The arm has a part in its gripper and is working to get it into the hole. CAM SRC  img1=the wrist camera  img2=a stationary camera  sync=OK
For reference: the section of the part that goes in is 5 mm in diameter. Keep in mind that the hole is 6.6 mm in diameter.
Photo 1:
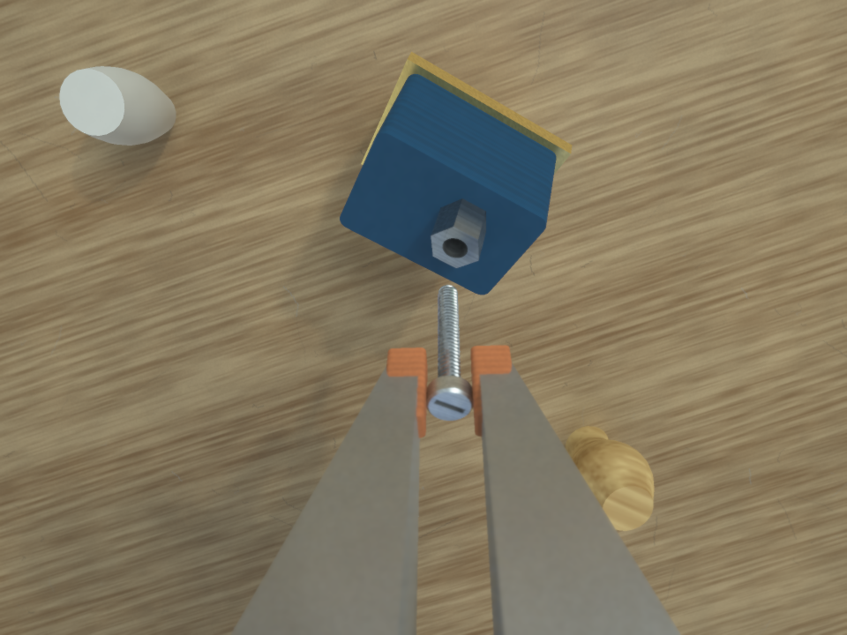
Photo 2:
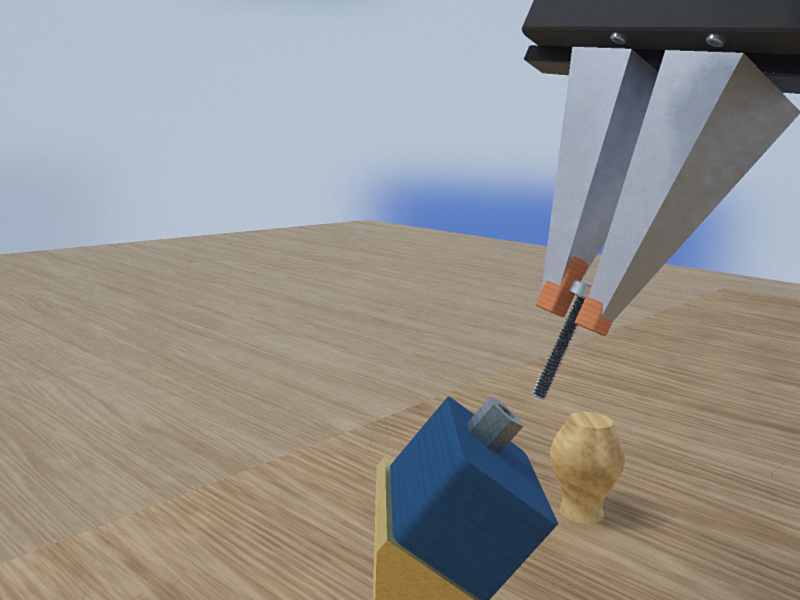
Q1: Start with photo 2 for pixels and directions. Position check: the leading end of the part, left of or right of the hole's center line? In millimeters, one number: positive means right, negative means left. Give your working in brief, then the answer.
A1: Tip at [538, 396], hole at [506, 411]
Gap along the axis ≈ 9.1 mm
Pushed straight in, it lands at [519, 418]
Its miss has a component of 14.5 px right
Scale that way ≈ 3.27 px/mm
Offset = 14.5 / 3.27 = 4.4 mm
Answer: 4.4
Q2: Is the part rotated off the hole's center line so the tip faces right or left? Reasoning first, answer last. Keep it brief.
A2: Tip at [538, 396]
30 mm back along its center line: [577, 309]
If it were straight, that would be at [601, 323]
The difference has a component of 27.0 px left
At about 3.31 px/mm, that's 27.0 / 3.31 = 8.2 mm
Its rear end leans asin(8.2 / 30) = 16° that way, so its tip points right
Answer: Right
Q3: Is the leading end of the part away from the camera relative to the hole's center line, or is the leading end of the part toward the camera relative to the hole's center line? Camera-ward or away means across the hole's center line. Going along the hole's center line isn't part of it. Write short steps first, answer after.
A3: Photo 2: tip at [538, 396], hole at [506, 411]
Photo 1: tip at [447, 292], hole at [455, 248]
Let g be the gap along the axis, d the offset away from photo 2's camera, and s the offset to the right in photo 2
s ≈ 4.4 mm
In photo 2 it looks 9.8 mm out along the axis: 0.98 g + 0.18 d = 9.8
In photo 1 it looks 1.5 mm across the axis (right is positive): 0.8 d - 0.6 s = 1.5
Solving: g = 9.0 mm, d = 5.2 mm
Answer: Away
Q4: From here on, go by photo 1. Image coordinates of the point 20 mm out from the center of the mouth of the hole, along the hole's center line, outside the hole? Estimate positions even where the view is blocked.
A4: [437, 305]
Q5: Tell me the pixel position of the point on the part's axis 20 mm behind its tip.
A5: [448, 345]
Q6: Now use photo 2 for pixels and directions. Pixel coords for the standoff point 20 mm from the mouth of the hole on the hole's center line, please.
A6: [548, 362]
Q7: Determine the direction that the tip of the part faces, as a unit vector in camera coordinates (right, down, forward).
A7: [-0.40, 0.91, 0.09]
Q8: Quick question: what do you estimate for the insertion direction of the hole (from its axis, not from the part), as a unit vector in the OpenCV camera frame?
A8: [-0.62, 0.77, 0.17]
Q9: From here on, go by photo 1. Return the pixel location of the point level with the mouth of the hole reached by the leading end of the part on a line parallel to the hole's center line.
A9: [455, 267]
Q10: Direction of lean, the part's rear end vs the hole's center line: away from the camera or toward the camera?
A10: Toward
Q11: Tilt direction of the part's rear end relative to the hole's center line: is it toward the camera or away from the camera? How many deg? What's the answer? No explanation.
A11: Toward, 12°
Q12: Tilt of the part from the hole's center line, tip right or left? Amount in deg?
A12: Left, 10°
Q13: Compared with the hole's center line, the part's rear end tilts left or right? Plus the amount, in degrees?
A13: Right, 10°
